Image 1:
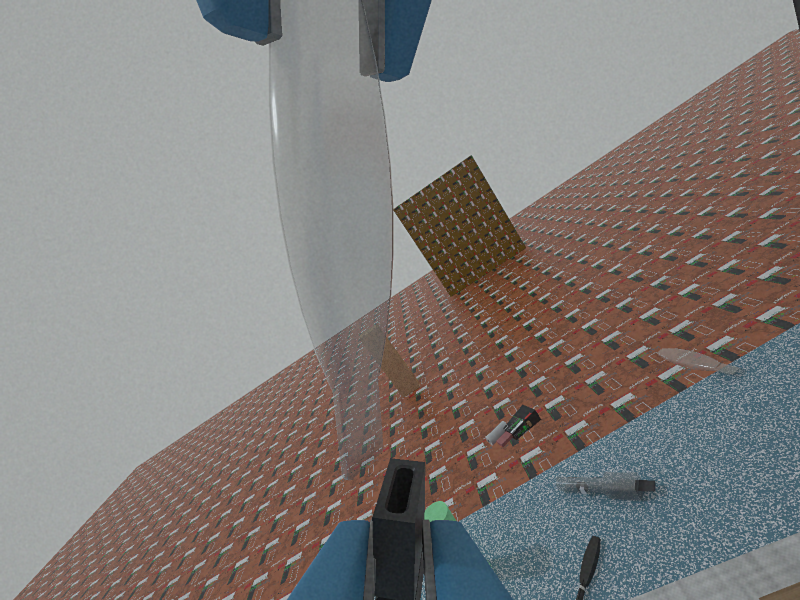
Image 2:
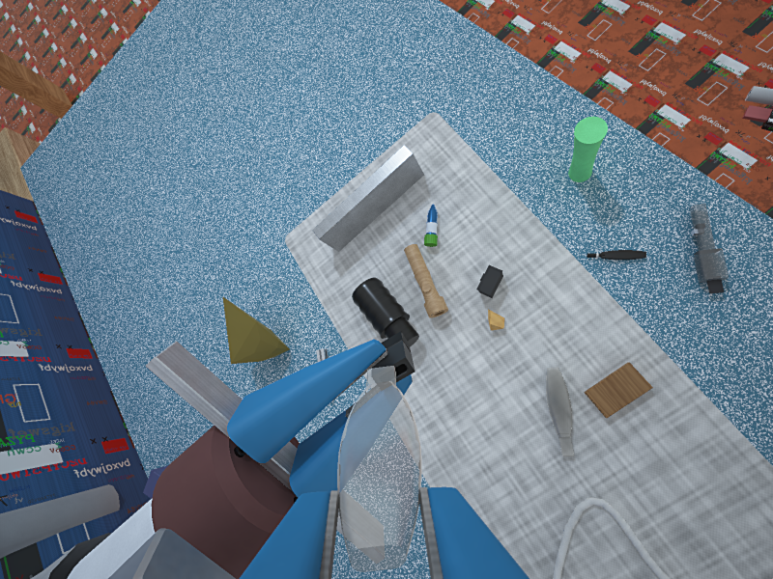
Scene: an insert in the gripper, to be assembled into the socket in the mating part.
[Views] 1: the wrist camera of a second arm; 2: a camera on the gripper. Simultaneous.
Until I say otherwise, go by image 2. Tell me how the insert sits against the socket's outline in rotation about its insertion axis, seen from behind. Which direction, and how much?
Clockwise, 24.0 degrees
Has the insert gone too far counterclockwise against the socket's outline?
No
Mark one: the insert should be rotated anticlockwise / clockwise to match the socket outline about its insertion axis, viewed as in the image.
anticlockwise
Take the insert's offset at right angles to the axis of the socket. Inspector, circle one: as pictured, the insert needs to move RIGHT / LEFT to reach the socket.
Right
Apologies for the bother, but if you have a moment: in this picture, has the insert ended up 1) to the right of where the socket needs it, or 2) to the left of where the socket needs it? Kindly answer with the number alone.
2
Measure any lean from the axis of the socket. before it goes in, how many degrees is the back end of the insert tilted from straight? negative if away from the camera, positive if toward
+2.8°
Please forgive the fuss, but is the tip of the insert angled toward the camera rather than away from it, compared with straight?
No
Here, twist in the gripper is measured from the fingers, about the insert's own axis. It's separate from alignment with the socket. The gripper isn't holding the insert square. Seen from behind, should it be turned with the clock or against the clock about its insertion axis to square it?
It should be turned with the clock.
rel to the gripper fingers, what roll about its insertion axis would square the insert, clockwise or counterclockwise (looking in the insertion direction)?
clockwise
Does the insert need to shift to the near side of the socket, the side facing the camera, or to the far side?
far
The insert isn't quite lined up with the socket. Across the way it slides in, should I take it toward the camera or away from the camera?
away
